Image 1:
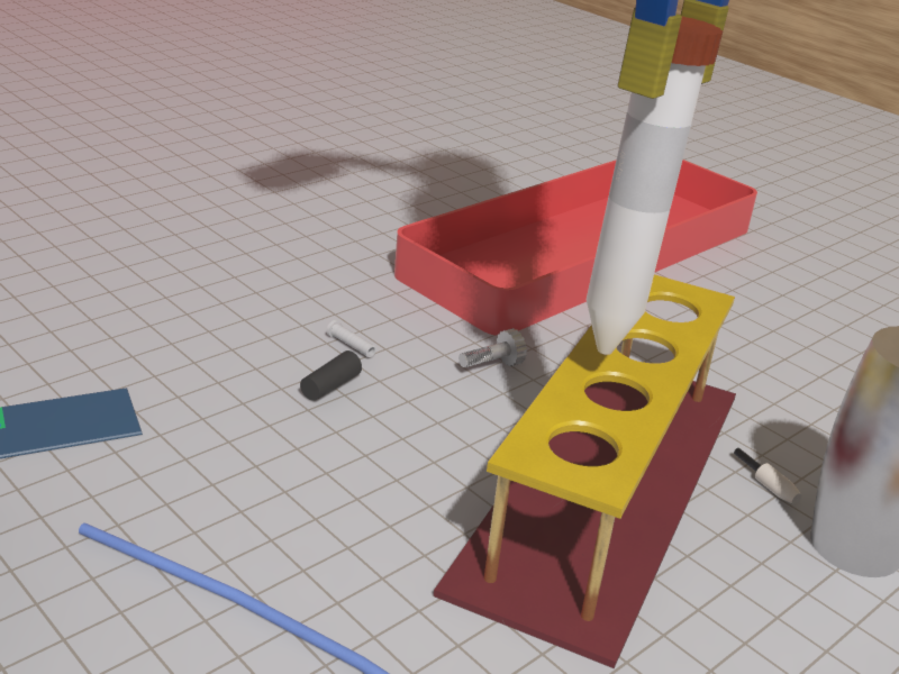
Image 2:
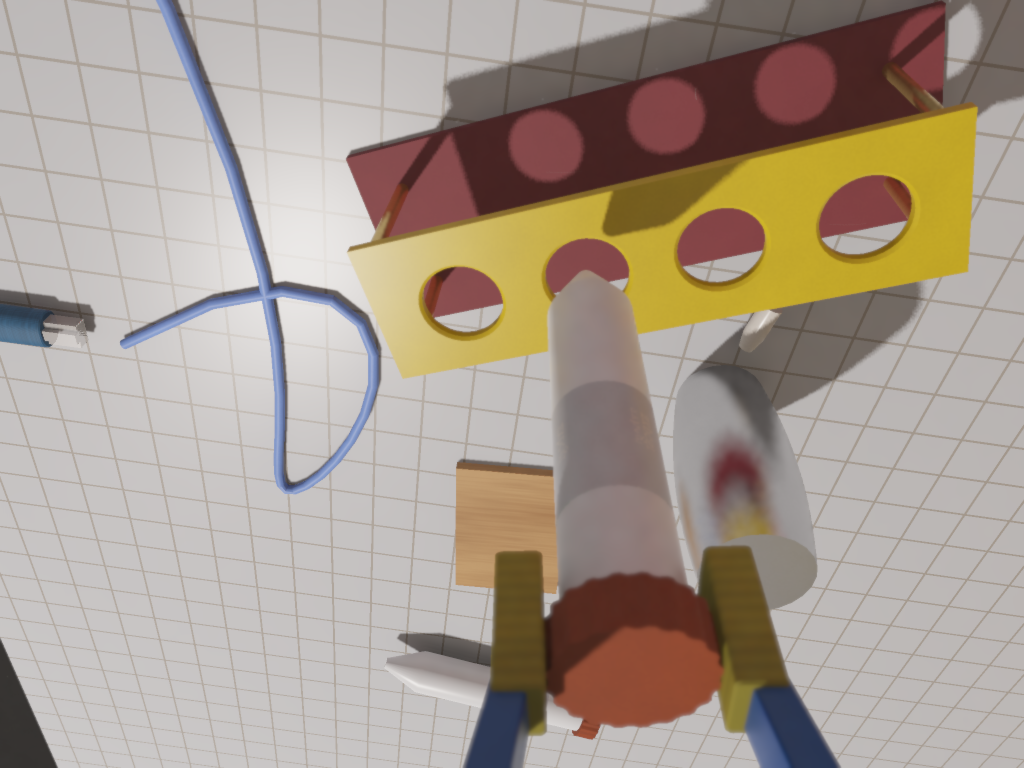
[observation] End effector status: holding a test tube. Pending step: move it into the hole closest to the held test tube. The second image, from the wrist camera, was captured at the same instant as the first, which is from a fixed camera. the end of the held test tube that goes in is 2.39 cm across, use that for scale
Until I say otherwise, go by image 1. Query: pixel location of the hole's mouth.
[617, 390]

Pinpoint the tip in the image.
[604, 350]

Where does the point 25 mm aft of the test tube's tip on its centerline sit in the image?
[617, 296]

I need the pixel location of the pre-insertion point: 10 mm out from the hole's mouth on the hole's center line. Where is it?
[621, 370]

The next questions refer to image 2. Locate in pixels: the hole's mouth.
[587, 278]

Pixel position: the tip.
[585, 278]

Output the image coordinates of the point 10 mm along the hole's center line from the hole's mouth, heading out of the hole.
[587, 293]

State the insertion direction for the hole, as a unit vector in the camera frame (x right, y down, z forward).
[0.08, -0.60, 0.80]

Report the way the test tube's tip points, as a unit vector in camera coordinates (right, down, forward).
[0.01, -0.61, 0.79]

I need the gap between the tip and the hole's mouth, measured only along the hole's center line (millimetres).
16

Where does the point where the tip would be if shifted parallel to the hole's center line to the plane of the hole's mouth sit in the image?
[585, 254]

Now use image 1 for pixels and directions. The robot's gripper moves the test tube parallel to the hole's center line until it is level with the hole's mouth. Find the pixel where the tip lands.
[598, 383]

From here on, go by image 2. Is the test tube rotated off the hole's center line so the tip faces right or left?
left

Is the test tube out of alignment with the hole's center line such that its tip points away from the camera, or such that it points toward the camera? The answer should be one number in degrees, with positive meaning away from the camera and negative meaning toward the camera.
-1

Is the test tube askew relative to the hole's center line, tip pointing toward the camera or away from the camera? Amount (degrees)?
1° toward

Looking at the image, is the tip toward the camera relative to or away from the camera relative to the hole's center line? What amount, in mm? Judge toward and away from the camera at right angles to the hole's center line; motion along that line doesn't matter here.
9 mm toward

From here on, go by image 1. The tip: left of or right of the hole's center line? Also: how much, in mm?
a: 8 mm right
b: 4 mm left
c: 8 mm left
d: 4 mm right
c

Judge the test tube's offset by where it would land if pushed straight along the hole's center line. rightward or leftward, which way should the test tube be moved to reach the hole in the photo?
rightward
